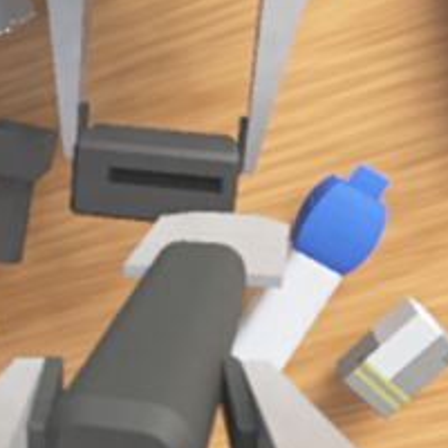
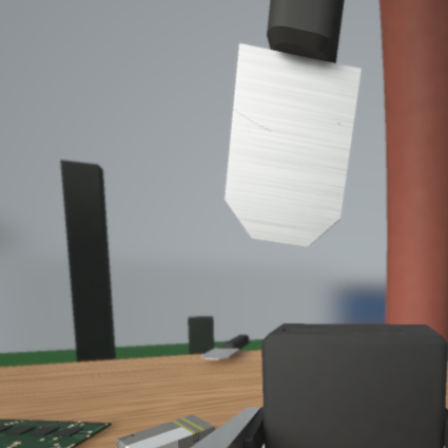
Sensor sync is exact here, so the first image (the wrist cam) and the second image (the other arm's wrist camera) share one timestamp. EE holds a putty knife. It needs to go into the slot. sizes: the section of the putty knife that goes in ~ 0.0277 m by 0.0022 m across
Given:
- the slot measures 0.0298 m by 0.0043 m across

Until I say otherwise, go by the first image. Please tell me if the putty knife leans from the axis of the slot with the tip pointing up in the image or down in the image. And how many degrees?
Down, 1°
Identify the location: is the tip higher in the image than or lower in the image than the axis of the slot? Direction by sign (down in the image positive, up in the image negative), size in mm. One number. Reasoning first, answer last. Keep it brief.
Tip at (227, 216), slot at (165, 180)
Gap along the axis ≈ 21.4 mm
Pushed straight in, it lands at (225, 193)
Its miss has a component of 11.9 px down in the image
Scale that way ≈ 3.78 px/mm
Offset = 11.9 / 3.78 = 3.1 mm
Answer: 3.1
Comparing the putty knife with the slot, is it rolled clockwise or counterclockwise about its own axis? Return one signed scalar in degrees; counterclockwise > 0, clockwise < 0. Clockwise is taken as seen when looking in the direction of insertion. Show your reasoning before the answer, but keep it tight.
Across its tip, its midline runs from (198, 214) to (257, 218)
Matched to the slot, that would run from (198, 212) to (257, 220)
So it's rolled about 5° counterclockwise
Answer: 5
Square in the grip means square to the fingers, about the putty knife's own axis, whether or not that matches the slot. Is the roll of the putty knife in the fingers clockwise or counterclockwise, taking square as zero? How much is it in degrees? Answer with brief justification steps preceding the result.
Across its tip, its midline runs from (198, 214) to (257, 218)
Square in the fingers, that would run from (198, 214) to (257, 217)
So it's rolled about 0°
Answer: 0°
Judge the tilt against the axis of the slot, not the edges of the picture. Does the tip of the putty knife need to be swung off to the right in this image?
No.
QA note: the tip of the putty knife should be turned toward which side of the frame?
Left
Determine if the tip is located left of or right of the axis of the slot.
Right
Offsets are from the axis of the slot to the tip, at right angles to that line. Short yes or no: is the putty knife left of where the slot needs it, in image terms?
No
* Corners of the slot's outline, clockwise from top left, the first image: (108, 166), (224, 177), (222, 194), (107, 182)
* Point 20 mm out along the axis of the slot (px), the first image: (161, 199)
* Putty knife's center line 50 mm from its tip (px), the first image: (194, 292)
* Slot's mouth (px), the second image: (342, 330)
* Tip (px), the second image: (280, 242)
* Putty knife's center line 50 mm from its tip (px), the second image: (306, 20)
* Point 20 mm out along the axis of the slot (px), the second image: (342, 248)
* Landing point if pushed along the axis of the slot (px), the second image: (282, 328)
